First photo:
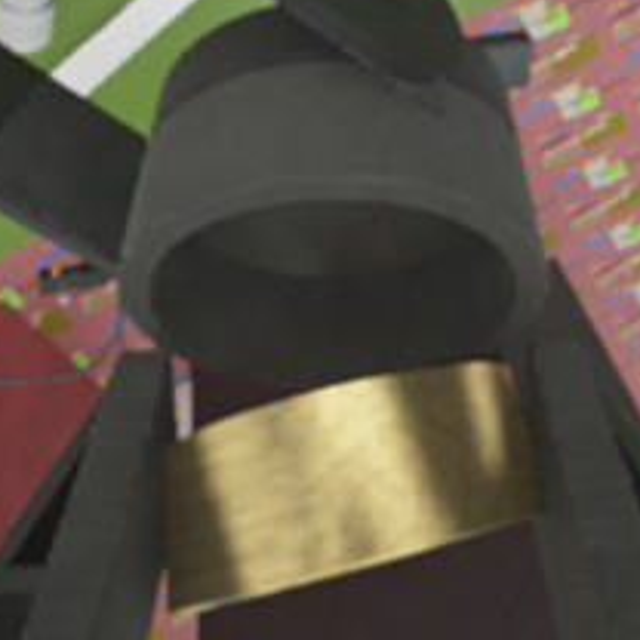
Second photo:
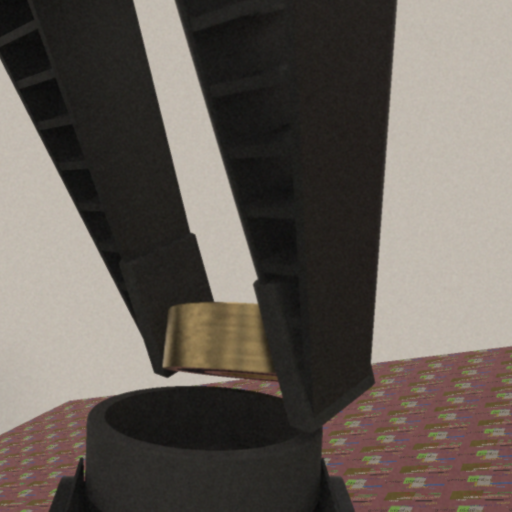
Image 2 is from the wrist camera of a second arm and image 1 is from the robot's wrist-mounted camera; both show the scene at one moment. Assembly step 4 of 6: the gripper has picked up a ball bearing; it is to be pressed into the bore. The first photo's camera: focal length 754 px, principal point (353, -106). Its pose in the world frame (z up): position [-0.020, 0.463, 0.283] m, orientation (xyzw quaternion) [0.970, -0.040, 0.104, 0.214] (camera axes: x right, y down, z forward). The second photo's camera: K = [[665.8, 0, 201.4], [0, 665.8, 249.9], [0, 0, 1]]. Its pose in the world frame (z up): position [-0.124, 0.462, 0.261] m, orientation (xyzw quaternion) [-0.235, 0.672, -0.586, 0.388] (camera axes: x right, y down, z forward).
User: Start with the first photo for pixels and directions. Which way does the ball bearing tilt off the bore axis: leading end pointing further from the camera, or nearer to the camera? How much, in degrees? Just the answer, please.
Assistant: Nearer, 12.2 degrees
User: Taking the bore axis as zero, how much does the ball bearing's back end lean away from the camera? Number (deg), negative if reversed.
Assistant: 12.2
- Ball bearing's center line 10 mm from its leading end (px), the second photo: (258, 330)
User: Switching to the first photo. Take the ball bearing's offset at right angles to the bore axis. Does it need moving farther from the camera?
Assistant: No.
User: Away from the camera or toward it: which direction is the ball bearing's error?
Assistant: Away from the camera.
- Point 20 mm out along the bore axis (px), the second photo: (208, 317)
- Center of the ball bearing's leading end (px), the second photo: (254, 376)
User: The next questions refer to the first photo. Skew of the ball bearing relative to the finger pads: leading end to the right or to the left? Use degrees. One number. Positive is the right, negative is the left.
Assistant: -10.6
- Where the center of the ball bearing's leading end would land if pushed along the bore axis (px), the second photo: (253, 405)
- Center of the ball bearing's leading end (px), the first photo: (340, 415)
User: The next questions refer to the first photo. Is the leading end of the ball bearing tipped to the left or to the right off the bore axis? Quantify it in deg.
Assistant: Left, 10.8 degrees
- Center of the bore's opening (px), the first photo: (334, 302)
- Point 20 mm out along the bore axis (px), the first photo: (333, 533)
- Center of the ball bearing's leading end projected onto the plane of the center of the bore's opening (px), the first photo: (340, 356)
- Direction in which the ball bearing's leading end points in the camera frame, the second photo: [-0.09, 0.97, -0.22]
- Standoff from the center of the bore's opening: 6 mm
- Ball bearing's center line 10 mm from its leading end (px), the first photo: (358, 527)
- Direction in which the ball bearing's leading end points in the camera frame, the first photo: [-0.20, -0.74, 0.64]
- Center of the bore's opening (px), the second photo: (204, 415)
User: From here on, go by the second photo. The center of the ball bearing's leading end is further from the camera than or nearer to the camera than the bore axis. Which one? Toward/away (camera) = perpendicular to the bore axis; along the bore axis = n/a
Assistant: Further
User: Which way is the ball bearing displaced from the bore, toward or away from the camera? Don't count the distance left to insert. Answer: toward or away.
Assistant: away
